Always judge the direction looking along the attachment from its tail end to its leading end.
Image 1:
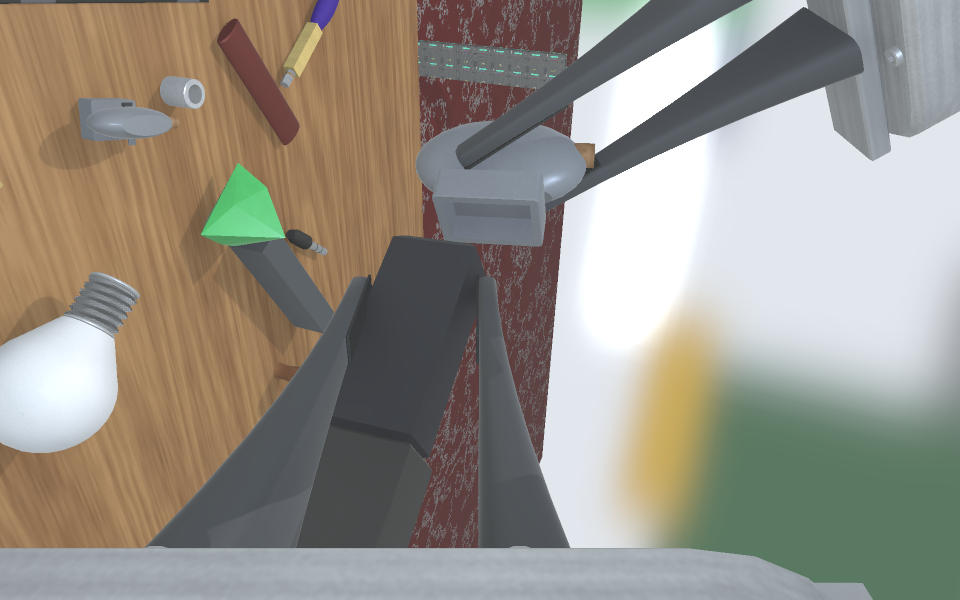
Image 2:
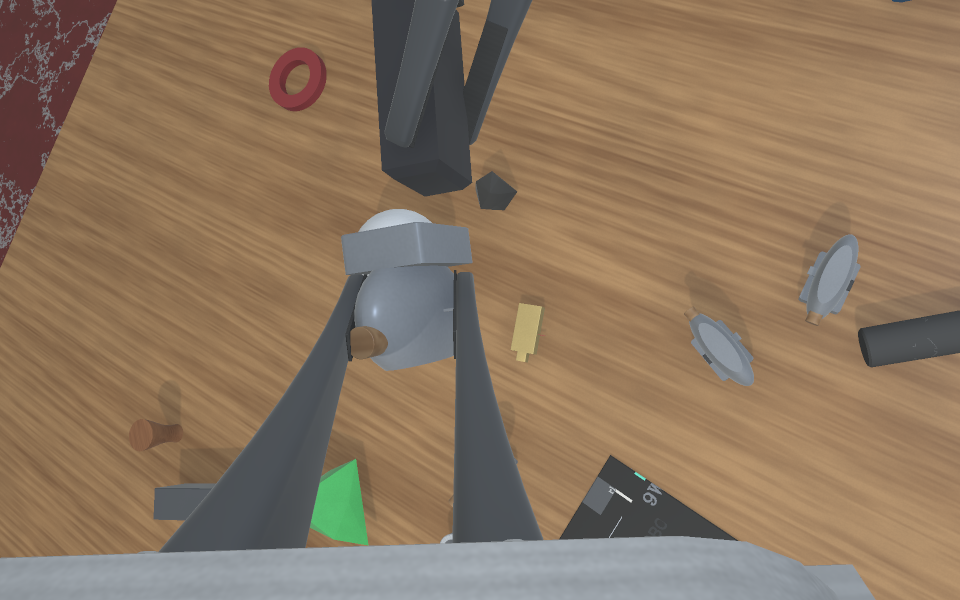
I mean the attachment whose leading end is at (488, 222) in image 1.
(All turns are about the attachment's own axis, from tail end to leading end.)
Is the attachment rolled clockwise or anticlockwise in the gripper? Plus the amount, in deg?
24 degrees anticlockwise

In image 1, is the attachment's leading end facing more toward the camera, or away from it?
Toward

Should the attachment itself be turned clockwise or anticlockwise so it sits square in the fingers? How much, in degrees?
24 degrees clockwise
